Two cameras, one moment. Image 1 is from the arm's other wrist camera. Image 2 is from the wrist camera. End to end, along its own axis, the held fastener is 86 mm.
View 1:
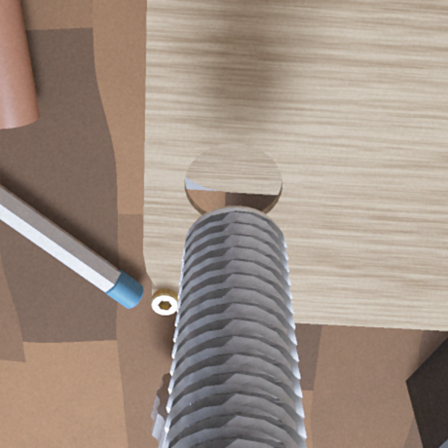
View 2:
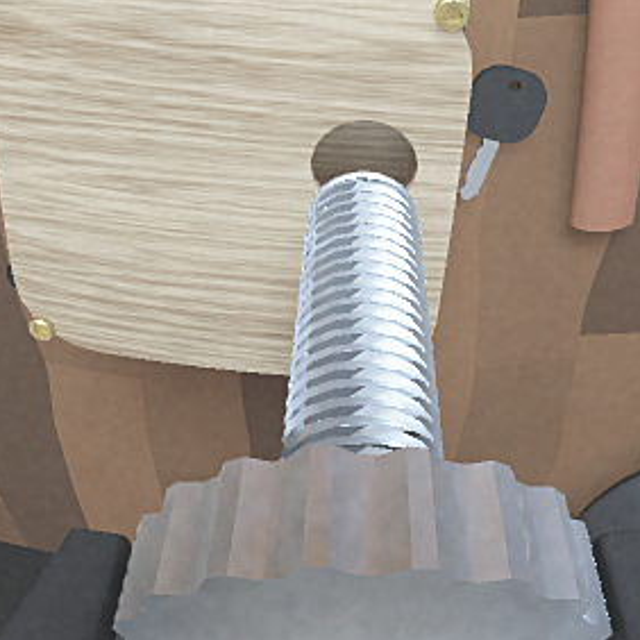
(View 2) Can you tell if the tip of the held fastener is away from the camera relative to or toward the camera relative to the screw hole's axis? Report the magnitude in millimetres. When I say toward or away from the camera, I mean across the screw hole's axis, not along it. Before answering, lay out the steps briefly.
View 2: tip at (362, 215), screw hole at (364, 167)
View 1: tip at (234, 244), screw hole at (233, 185)
Let g be the gap along the axis, d the offset away from view 2's camera, and s the offset to the right in view 2
s ≈ -0.3 mm
In view 2 it looks 8.8 mm out along the axis: 0.5 g + 0.86 d = 8.8
In view 1 it looks 11.2 mm out along the axis: 0.59 g - 0.81 d + 0.01 s = 11.2
Solving: g = 18.4 mm, d = -0.4 mm
Answer: toward, 0.4 mm

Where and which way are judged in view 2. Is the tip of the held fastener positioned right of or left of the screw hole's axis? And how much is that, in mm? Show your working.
Tip at (362, 215), screw hole at (364, 167)
Gap along the axis ≈ 18.4 mm
Pushed straight in, it lands at (362, 164)
Its miss has a component of 1.3 px left
Scale that way ≈ 5.03 px/mm
Offset = 1.3 / 5.03 = 0.3 mm
Answer: left, 0.3 mm
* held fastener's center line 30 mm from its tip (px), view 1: (234, 375)
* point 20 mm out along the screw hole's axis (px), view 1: (233, 247)
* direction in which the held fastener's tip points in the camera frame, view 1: [0.00, -0.44, 0.90]
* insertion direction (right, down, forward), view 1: [0.00, -0.45, 0.90]
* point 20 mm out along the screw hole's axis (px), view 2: (364, 223)
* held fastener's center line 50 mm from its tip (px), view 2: (362, 425)
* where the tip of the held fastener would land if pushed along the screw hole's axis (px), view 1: (234, 187)

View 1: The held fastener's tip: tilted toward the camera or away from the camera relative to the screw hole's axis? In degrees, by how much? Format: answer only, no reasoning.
0°
